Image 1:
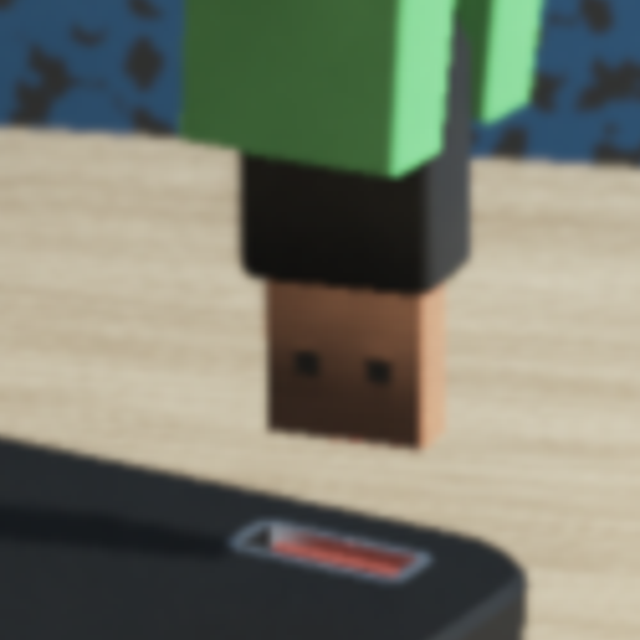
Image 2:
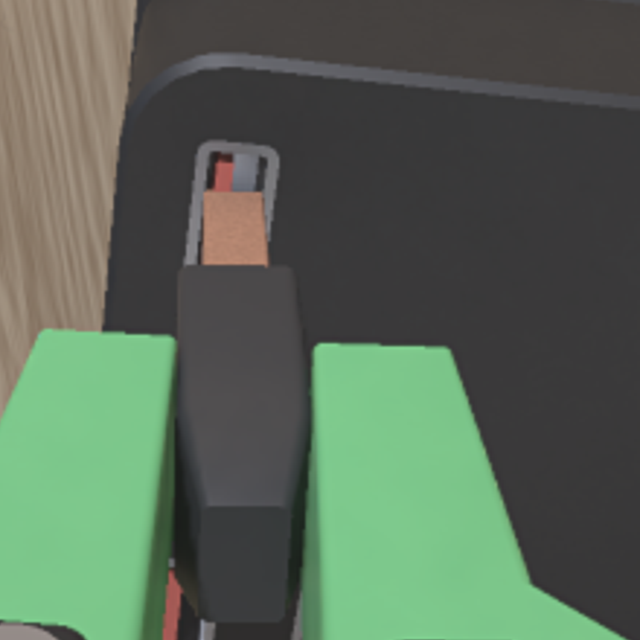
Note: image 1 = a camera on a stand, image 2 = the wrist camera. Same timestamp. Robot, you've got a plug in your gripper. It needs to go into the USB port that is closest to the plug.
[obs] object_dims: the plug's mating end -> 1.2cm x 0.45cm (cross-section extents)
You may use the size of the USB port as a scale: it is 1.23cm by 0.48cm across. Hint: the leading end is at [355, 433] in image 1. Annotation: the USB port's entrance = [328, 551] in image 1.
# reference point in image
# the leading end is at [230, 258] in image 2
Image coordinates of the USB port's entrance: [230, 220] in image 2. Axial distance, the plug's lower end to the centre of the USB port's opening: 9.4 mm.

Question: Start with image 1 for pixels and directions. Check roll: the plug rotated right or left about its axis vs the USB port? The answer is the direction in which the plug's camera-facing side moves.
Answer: Right
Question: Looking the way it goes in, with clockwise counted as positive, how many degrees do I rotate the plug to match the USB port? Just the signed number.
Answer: +4.3
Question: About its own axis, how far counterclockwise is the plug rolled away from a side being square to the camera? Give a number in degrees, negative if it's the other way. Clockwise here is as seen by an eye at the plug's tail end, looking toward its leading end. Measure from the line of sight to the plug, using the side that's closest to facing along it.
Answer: -22.6
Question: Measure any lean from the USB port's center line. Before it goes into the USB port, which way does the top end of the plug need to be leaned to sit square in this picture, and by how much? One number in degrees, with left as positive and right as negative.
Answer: -3.0°
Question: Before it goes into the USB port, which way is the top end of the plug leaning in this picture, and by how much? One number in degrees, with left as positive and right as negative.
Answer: 3.0°
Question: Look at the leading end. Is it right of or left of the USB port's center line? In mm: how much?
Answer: 1.5 mm right
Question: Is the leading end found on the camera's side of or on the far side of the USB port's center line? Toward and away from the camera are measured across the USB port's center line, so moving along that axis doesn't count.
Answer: Camera's side
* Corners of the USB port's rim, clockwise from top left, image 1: [237, 544], [268, 525], [420, 558], [390, 578]
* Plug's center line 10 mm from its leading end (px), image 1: [354, 300]
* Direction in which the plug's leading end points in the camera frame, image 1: [0.09, 0.93, 0.35]
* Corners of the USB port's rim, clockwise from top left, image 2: [209, 150], [268, 156], [250, 288], [193, 282]
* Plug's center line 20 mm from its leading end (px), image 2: [237, 419]
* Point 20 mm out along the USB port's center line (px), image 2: [227, 352]
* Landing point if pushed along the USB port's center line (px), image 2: [231, 202]
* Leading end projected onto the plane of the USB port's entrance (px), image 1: [349, 555]
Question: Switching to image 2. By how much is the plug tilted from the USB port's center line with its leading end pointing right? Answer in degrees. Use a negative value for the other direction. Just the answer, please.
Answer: -1.8
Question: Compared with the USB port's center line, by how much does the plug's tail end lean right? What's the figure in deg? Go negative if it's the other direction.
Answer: 1.8
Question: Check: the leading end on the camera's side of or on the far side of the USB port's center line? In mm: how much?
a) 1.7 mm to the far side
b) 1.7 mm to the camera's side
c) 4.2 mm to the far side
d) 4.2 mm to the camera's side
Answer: b
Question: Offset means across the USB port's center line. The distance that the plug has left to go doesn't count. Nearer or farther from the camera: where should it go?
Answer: farther
